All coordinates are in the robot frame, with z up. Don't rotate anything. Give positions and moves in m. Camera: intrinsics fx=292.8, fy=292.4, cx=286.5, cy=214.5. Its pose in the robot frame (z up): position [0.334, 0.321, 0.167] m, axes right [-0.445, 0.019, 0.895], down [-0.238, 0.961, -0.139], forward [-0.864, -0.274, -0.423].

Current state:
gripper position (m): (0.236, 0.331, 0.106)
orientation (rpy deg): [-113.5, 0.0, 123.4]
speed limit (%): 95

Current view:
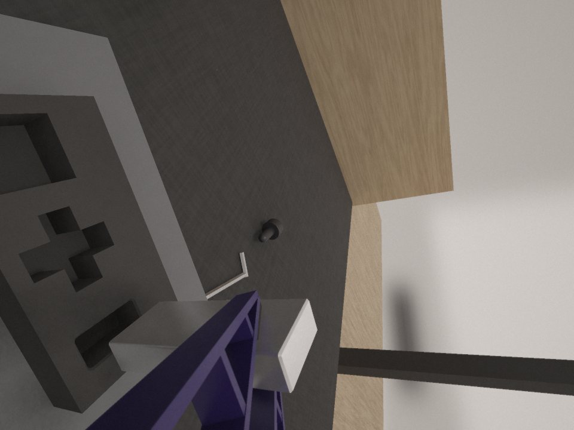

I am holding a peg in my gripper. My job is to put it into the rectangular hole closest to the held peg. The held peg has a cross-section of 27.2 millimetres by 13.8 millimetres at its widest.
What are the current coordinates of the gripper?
(0.236, 0.331, 0.106)
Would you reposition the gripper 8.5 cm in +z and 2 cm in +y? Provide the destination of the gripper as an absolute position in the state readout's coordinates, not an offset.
(0.236, 0.351, 0.191)
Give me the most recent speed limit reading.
95%
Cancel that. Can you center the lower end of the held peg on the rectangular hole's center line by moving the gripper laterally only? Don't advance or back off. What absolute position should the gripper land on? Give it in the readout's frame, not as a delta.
(0.236, 0.331, 0.106)
